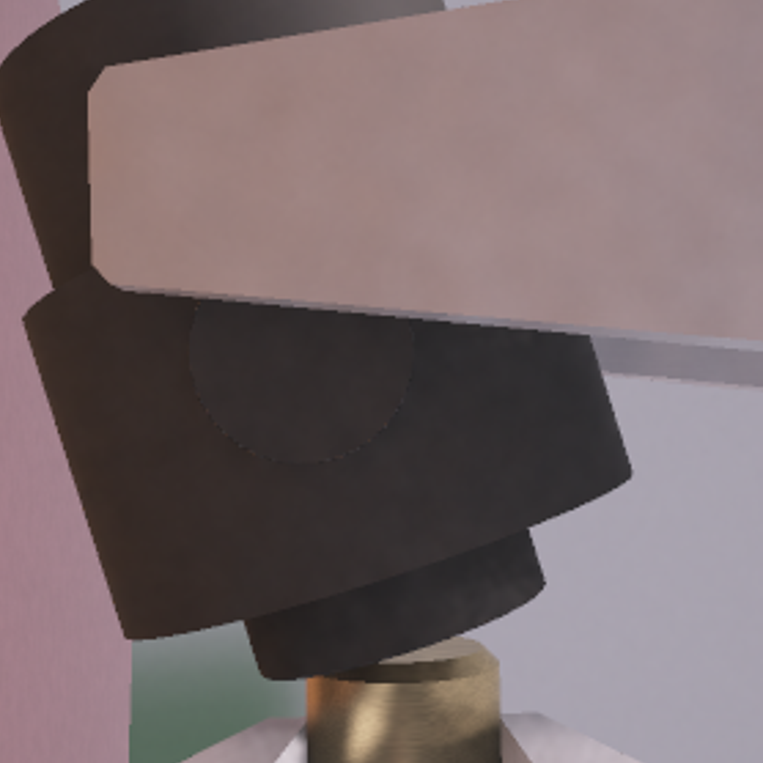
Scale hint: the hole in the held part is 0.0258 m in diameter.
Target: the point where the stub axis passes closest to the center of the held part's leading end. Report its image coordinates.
(401, 608)
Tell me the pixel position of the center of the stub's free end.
(402, 647)
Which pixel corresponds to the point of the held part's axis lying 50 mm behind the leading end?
(266, 196)
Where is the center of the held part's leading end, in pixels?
(403, 627)
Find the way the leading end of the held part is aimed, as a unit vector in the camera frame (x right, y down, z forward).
[0.30, 0.95, 0.02]
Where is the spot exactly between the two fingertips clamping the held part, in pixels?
(161, 236)
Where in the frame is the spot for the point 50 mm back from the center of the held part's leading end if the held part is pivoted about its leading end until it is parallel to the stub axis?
(394, 174)
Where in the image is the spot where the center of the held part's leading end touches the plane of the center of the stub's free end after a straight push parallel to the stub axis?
(404, 670)
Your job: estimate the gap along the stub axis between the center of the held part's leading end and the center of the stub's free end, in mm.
4.8 mm
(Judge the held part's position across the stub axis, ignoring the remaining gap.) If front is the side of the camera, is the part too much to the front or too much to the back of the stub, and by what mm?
Too much to the front, 14.7 mm.
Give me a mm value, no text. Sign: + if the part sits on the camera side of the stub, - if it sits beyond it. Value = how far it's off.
14.7
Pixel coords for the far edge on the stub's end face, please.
(401, 633)
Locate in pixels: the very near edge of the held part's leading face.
(404, 654)
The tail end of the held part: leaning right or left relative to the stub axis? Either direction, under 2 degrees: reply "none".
left
